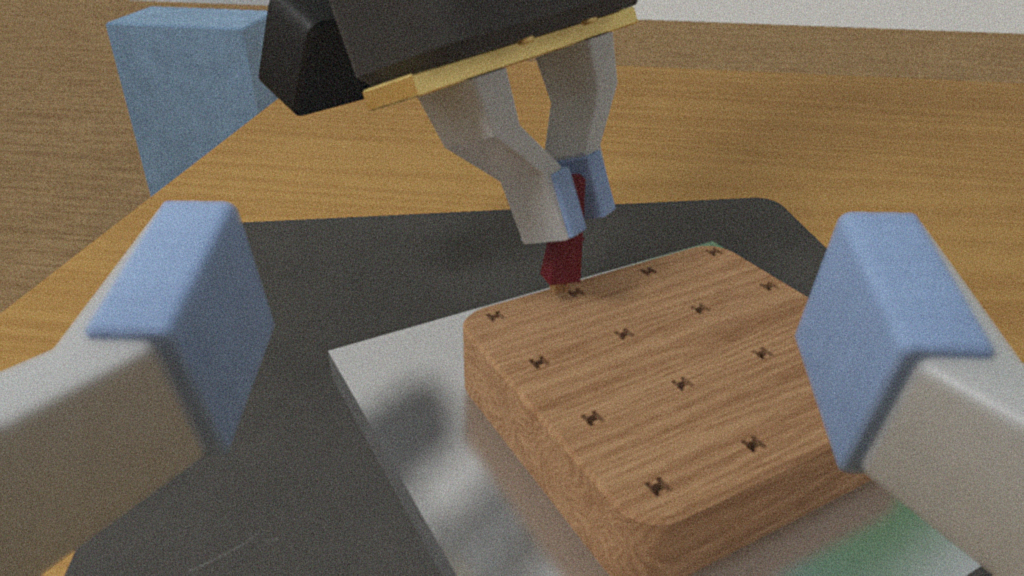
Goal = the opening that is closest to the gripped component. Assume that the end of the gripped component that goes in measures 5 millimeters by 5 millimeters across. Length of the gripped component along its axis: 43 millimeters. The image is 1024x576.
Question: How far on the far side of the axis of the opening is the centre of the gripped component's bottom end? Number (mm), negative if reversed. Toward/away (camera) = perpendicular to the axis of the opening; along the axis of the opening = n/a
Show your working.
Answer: Tip at (558, 290), opening at (575, 292)
Gap along the axis ≈ 3.3 mm
Pushed straight in, it lands at (558, 298)
Its miss has a component of 6.6 px toward the camera
Scale that way ≈ 1.45 px/mm
Offset = 6.6 / 1.45 = 4.6 mm
Final answer: -4.6
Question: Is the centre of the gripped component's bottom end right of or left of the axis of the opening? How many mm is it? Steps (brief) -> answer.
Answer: Tip at (558, 290), opening at (575, 292)
Gap along the axis ≈ 3.3 mm
Pushed straight in, it lands at (558, 298)
Its miss has a component of 17.4 px left
Scale that way ≈ 2.75 px/mm
Offset = 17.4 / 2.75 = 6.3 mm
Final answer: Left, 6.3 mm
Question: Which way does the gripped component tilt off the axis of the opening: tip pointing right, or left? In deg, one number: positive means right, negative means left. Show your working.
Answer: Tip at (558, 290)
30 mm back along its center line: (568, 213)
If it were straight, that would be at (562, 215)
The difference has a component of 6.5 px right
At about 2.95 px/mm, that's 6.5 / 2.95 = 2.2 mm
Its tail end leans asin(2.2 / 30) = 4° that way, so its tip points left
Final answer: -4
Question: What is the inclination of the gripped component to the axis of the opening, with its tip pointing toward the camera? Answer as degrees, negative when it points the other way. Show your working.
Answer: Tip at (558, 290)
30 mm back along its center line: (568, 213)
If it were straight, that would be at (562, 215)
The difference has a component of 2.0 px away from the camera
At about 1.28 px/mm, that's 2.0 / 1.28 = 1.6 mm
Its tail end leans asin(1.6 / 30) = 3° that way, so its tip points toward the camera
Final answer: 3
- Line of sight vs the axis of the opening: 58°
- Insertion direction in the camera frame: [-0.01, 0.85, 0.52]
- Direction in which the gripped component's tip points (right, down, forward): [-0.09, 0.87, 0.48]
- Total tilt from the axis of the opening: 5°
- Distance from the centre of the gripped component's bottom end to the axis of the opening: 7.8 mm
